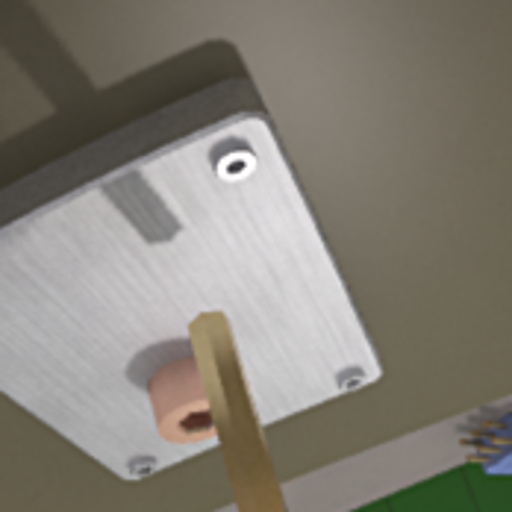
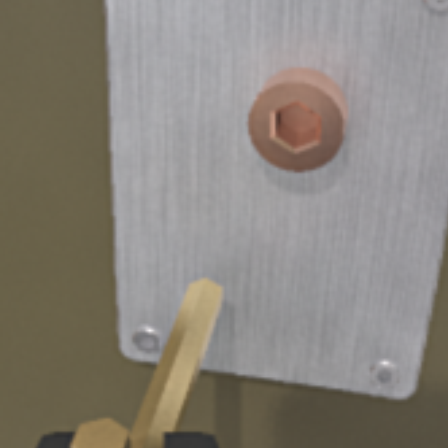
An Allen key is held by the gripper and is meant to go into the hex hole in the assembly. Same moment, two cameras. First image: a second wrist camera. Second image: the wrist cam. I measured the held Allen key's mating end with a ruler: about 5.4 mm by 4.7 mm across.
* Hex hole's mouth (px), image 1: [199, 421]
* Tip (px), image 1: [208, 322]
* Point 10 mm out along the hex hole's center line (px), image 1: [216, 480]
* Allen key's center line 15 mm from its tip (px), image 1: [237, 422]
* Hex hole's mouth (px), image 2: [295, 127]
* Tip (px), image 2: [206, 292]
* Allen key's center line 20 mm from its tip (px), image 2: [173, 381]
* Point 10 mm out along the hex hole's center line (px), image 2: [286, 153]
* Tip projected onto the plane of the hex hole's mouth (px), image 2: [208, 286]
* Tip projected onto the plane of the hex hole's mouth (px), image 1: [204, 311]

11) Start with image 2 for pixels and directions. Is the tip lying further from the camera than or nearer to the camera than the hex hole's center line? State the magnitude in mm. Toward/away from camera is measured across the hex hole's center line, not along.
Further, 27.5 mm

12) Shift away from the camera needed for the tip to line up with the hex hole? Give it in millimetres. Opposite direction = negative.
-27.5

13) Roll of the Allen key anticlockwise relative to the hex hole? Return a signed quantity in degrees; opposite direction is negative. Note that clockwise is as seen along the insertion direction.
-1

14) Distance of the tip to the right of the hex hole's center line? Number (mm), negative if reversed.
-3.0

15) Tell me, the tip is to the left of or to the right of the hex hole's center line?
Left

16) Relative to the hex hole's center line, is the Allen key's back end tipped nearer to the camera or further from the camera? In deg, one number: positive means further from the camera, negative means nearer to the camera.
5

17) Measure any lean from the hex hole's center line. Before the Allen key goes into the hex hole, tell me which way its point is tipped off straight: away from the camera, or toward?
Toward

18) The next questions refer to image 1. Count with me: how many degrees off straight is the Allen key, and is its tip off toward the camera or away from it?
5 degrees, away from the camera.

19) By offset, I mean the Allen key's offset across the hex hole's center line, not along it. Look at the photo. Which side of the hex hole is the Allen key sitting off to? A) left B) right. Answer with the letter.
B

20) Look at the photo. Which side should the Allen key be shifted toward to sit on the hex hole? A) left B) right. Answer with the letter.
A

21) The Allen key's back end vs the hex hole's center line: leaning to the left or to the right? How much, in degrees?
Left, 1 deg
